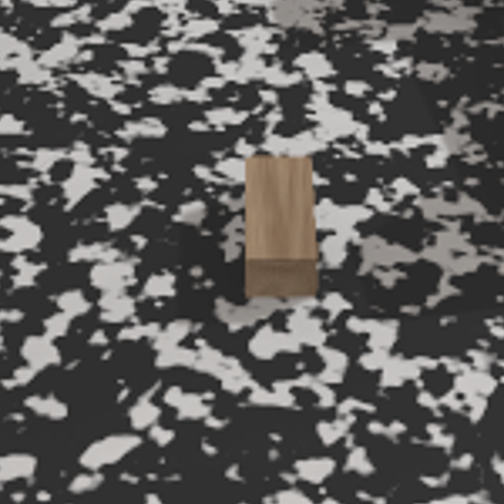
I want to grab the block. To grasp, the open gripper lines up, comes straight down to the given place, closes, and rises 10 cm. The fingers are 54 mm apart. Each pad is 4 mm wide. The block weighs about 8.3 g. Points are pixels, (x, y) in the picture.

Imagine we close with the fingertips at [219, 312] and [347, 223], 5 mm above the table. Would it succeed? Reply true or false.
false
